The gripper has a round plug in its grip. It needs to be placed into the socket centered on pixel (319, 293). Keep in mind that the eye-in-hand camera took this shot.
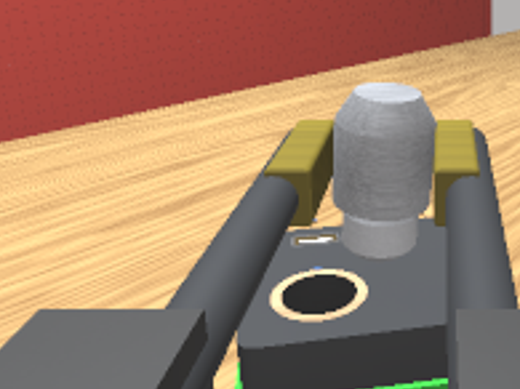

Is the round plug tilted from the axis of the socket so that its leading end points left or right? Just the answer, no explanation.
Left
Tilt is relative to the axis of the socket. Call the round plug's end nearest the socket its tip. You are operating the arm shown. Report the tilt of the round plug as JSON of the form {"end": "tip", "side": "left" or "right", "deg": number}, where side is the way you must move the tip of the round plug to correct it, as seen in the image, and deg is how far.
{"end": "tip", "side": "right", "deg": 4}
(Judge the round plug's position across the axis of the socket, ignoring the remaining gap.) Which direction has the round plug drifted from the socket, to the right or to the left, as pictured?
It has drifted to the right.
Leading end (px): (378, 248)
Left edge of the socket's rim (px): (280, 296)
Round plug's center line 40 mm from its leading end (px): (387, 97)
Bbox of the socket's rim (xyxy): [281, 274, 357, 315]
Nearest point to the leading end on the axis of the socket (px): (317, 255)
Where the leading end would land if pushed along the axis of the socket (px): (379, 285)
